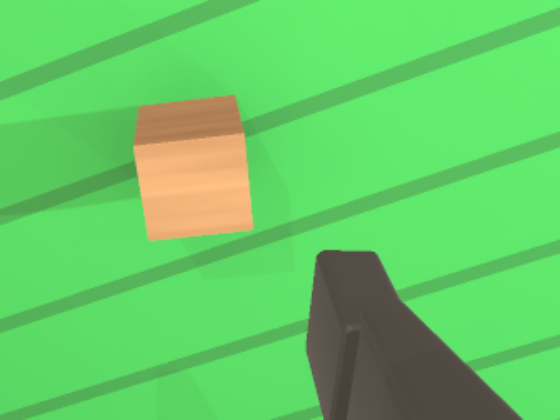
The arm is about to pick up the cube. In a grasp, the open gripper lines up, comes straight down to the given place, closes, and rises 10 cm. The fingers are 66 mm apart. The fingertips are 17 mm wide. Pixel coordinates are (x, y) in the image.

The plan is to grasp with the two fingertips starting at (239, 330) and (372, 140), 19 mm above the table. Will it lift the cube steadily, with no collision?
No
